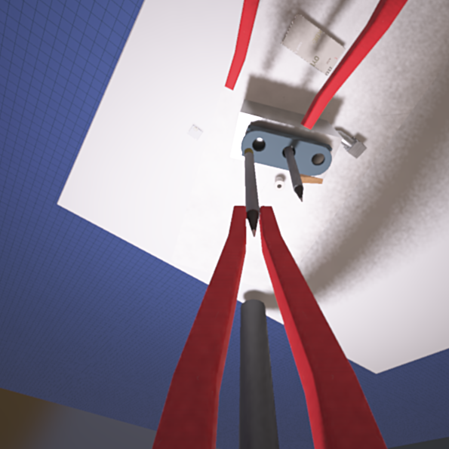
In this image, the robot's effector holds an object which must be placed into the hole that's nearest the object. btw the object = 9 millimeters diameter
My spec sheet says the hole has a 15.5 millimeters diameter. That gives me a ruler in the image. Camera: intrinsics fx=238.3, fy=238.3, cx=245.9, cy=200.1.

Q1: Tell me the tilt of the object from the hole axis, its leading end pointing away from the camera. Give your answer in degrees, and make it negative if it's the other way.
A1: 0
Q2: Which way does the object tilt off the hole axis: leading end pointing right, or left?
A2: Left
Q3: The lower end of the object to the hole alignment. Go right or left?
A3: Right
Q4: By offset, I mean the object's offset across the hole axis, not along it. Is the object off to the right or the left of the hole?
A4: It's off to the left.
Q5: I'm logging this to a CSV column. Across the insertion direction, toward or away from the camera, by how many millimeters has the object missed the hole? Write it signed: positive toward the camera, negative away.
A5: 7.0
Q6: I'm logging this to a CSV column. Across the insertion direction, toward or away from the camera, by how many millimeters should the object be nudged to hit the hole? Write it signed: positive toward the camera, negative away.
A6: -7.0
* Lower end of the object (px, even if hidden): (248, 151)
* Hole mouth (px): (258, 145)
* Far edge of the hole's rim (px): (258, 151)
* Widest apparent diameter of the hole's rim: 14 px
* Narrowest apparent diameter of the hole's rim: 13 px
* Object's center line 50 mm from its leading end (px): (250, 175)
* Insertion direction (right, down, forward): [0.05, -0.54, 0.84]
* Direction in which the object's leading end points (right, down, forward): [-0.02, -0.54, 0.84]
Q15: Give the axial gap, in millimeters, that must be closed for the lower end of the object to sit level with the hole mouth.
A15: Unclear from this far: about 23 to 51 mm. A closer look would help.
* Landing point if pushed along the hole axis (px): (250, 138)
